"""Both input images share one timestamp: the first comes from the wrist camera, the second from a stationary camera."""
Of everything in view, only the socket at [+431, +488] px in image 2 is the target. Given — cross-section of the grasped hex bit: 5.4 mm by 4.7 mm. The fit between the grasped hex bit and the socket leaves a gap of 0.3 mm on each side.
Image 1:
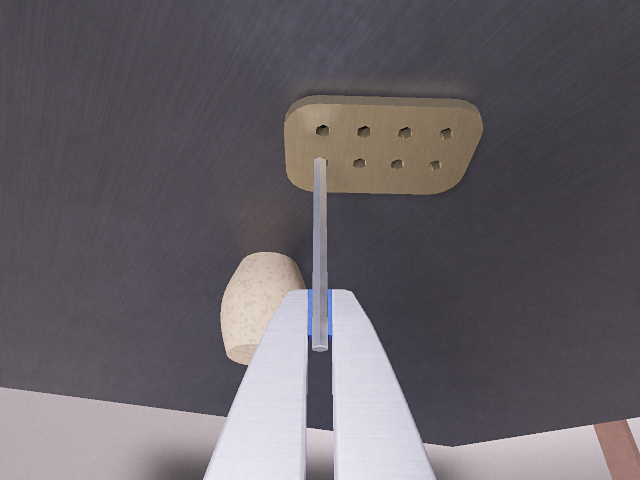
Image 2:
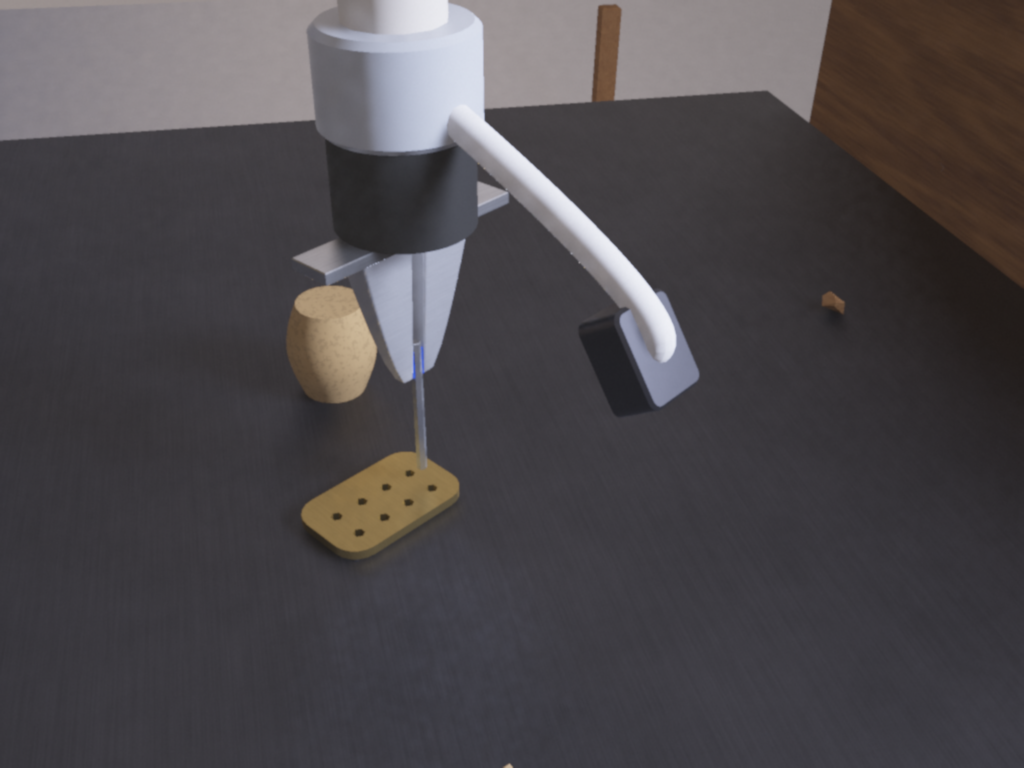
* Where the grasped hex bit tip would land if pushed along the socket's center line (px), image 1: (320, 146)
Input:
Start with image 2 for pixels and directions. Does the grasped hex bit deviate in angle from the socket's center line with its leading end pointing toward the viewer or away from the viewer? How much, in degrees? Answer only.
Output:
Toward, 1°
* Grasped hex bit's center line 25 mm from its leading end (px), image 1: (319, 211)
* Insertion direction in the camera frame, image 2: [-0.03, 0.83, 0.56]
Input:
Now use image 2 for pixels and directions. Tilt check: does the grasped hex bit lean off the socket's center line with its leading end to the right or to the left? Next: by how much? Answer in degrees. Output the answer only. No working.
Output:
Right, 1°
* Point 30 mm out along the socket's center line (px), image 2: (430, 441)
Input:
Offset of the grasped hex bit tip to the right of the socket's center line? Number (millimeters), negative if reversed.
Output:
-5
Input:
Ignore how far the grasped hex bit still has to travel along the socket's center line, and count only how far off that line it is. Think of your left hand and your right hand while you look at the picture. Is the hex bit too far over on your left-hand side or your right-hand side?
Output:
It's too far over on the left-hand side.
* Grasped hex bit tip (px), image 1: (320, 161)
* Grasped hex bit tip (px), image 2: (422, 467)
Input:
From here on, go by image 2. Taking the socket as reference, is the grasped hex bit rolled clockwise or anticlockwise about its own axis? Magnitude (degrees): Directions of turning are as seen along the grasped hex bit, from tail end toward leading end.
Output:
Anticlockwise, 2°
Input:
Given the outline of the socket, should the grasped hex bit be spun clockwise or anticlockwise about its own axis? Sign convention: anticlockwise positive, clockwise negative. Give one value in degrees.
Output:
-2
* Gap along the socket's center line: 9 mm
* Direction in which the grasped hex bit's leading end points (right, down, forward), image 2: [0.00, 0.84, 0.55]
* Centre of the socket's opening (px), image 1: (323, 130)
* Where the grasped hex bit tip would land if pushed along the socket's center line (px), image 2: (422, 480)
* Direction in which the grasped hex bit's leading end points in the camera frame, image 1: [0.00, -0.84, 0.55]
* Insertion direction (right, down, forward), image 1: [0.01, -0.82, 0.57]
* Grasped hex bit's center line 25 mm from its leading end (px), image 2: (420, 427)
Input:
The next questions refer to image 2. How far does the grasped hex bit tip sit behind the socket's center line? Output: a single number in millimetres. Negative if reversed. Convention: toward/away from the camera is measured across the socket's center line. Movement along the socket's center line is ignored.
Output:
6
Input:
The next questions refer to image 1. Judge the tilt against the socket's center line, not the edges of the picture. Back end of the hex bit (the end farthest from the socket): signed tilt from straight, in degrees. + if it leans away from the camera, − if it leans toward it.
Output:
2°
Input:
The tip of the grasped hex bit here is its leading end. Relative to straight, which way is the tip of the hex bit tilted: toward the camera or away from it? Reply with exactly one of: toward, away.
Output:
toward
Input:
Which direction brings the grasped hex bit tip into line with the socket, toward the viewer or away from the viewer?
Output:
Toward
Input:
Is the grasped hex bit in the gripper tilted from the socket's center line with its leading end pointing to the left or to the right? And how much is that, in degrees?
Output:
0°
